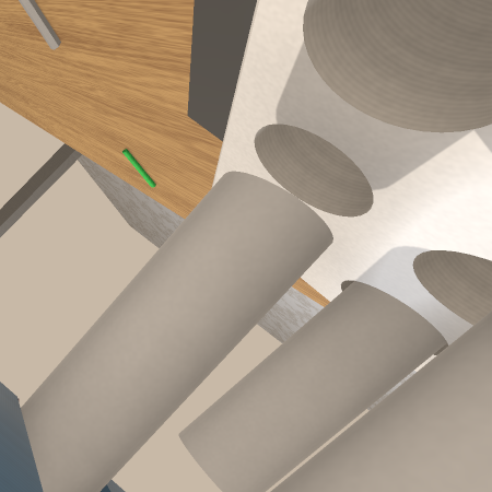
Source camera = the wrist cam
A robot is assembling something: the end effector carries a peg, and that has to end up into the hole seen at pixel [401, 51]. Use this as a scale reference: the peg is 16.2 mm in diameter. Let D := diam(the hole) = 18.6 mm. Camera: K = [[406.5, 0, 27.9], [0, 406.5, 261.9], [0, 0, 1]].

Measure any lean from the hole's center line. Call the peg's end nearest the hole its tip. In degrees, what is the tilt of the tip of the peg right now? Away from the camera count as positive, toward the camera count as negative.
-2°
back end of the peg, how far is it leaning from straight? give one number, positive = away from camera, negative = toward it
+2°
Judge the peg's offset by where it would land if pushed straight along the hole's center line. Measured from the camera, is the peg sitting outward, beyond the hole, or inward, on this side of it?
Outward
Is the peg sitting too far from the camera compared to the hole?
Yes
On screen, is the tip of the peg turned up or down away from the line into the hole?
up
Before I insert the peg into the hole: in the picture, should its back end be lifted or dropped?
Lifted
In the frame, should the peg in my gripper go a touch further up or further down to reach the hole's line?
up
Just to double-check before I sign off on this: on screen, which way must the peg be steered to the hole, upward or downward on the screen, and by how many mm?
Upward, 3 mm
